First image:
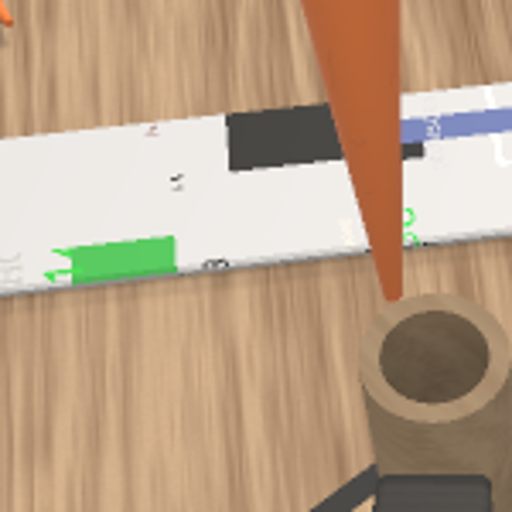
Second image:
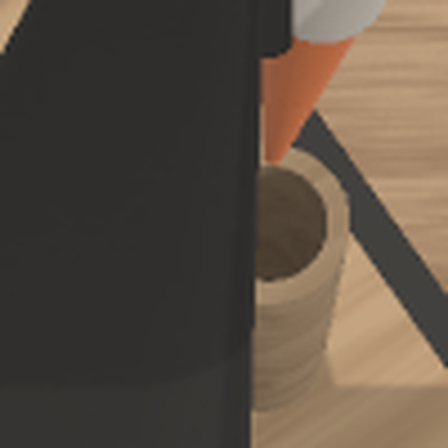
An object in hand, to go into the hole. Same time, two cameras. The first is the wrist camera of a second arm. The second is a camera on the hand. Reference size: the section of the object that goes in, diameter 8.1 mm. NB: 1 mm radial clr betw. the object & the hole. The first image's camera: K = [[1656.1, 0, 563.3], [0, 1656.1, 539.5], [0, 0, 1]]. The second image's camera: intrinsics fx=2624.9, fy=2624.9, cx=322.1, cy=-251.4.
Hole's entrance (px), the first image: (434, 356)
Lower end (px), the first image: (392, 294)
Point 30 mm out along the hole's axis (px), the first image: (410, 137)
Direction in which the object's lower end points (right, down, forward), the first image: [0.00, 0.49, 0.87]
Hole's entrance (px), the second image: (268, 223)
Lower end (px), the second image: (273, 155)
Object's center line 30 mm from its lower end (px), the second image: (305, 35)
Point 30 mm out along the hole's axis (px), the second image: (280, 117)
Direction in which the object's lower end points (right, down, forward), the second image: [-0.09, 0.43, 0.90]
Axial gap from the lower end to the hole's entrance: 10.2 mm
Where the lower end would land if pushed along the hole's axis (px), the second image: (269, 189)
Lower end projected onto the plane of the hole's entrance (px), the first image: (402, 359)
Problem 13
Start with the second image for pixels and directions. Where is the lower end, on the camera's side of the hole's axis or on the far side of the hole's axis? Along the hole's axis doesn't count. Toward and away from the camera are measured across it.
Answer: Far side
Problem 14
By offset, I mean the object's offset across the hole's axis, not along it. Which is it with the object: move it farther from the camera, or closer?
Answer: Move it closer to the camera, 2.9 mm.
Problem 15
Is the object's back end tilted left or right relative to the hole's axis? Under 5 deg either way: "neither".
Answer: neither
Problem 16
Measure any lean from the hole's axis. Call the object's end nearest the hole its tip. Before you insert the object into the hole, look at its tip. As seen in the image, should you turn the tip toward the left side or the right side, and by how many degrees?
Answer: The right side, 3 degrees
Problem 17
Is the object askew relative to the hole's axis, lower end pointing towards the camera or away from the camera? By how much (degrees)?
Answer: 0 deg
